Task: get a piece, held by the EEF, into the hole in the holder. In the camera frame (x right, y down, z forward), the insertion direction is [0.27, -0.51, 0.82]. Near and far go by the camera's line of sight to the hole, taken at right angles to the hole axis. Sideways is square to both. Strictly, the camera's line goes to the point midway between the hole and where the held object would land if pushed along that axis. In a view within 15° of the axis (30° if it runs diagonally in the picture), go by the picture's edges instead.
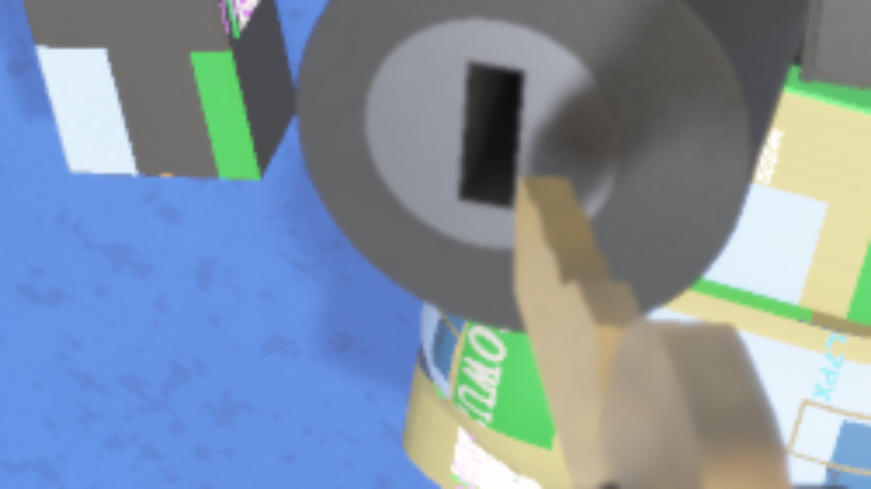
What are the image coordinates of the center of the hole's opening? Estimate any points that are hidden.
(491, 135)

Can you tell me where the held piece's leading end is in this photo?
(541, 197)

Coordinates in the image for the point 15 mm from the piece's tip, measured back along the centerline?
(585, 331)

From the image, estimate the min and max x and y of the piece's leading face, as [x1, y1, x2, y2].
[514, 175, 568, 219]

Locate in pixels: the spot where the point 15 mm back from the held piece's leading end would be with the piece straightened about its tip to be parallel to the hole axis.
(473, 348)

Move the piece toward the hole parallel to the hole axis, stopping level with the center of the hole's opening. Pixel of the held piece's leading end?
(552, 172)

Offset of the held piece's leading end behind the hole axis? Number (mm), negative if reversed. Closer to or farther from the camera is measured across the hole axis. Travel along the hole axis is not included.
0.4

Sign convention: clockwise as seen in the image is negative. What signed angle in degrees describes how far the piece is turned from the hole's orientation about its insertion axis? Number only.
-4

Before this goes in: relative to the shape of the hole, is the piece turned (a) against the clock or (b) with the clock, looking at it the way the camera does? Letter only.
b

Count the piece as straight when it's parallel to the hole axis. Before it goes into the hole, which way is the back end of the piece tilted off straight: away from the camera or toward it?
The back end is tilted 12° toward the camera.

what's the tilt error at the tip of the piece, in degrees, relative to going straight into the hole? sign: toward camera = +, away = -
-12°

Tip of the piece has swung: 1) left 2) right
1

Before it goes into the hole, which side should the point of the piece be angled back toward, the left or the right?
It should be angled back toward the right.
